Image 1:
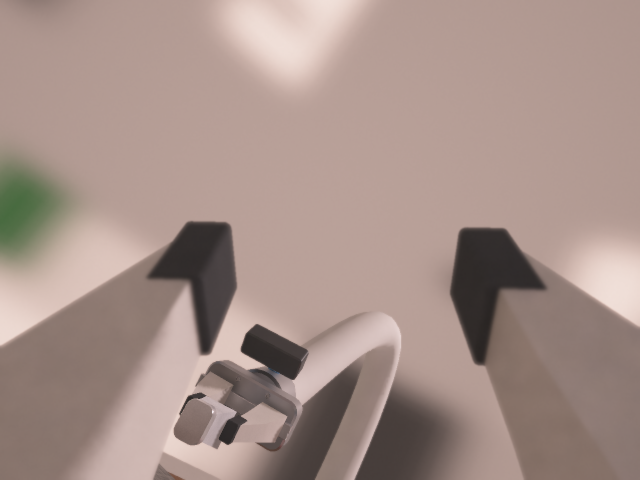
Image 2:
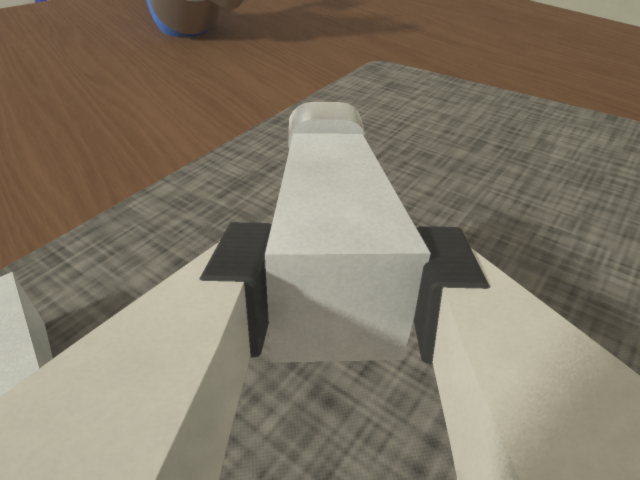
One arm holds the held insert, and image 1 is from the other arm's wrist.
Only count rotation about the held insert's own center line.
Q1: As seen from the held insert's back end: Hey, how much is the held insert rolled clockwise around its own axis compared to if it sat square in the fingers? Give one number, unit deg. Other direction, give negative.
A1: 2.9
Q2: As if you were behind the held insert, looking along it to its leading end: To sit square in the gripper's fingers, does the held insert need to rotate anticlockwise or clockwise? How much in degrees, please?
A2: 2.9° anticlockwise
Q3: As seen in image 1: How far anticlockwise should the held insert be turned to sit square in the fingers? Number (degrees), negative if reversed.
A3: -2.9
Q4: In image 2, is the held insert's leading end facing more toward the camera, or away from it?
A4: away
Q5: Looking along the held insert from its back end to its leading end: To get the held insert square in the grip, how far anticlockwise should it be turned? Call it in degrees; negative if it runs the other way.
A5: 2.9
